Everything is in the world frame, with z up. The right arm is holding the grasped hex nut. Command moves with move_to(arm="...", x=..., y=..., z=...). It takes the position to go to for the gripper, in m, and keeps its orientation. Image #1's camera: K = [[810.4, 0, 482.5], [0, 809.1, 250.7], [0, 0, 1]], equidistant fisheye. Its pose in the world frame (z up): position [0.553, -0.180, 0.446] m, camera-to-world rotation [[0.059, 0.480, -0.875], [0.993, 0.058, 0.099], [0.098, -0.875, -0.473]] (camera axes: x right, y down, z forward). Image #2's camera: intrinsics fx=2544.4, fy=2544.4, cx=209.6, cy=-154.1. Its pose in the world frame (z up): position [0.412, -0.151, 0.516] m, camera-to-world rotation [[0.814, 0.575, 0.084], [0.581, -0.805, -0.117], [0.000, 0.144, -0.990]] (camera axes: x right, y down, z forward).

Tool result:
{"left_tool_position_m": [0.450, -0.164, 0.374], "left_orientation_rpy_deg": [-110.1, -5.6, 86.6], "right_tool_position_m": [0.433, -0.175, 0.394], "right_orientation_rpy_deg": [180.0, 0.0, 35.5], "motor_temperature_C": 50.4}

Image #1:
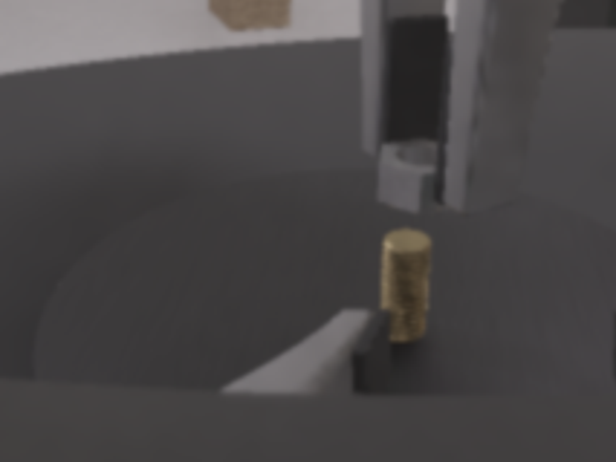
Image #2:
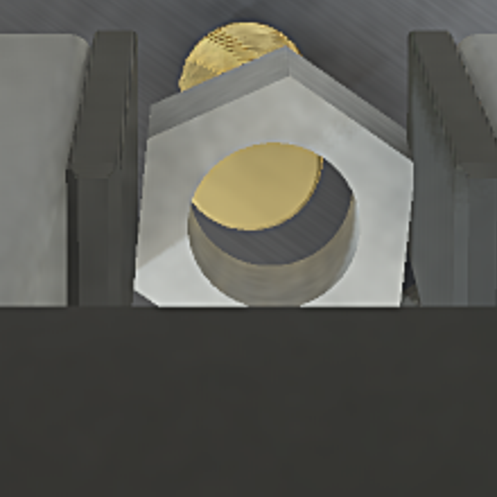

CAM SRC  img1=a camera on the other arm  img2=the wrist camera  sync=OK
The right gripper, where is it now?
[0.433, -0.175, 0.394]

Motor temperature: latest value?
50.4 C
